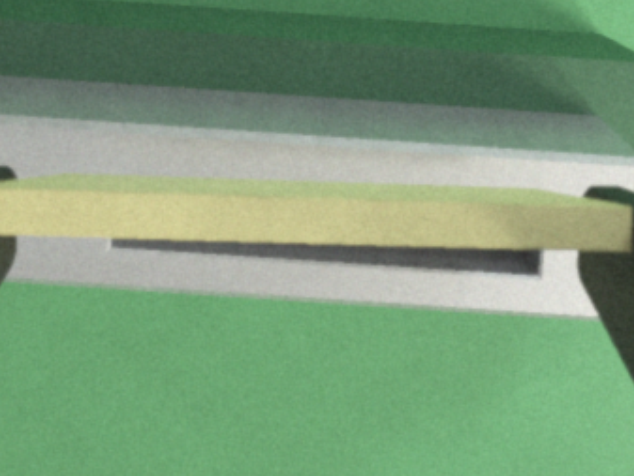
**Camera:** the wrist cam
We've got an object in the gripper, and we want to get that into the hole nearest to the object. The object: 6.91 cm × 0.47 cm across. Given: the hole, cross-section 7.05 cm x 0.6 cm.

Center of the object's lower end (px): (303, 196)
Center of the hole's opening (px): (325, 244)
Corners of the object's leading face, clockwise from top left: (66, 173), (534, 188), (534, 219), (63, 205)
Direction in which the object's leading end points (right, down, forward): [-0.08, 0.13, 0.99]
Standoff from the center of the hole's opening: 16 mm
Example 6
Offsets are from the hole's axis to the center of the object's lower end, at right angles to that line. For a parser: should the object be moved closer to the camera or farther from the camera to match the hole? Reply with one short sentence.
It should be moved farther from the camera.
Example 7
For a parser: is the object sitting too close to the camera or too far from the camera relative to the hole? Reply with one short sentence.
It is too close to the camera.
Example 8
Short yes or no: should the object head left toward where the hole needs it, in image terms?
No
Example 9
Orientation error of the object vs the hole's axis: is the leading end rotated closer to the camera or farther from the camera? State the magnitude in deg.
Farther, 13 degrees
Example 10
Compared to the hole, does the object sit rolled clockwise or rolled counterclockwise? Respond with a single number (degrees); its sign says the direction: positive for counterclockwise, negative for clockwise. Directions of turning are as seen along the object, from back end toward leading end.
1
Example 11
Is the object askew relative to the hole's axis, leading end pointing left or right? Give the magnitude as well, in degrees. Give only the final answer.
Left, 2 degrees
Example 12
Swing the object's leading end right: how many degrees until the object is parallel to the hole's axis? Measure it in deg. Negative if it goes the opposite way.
2
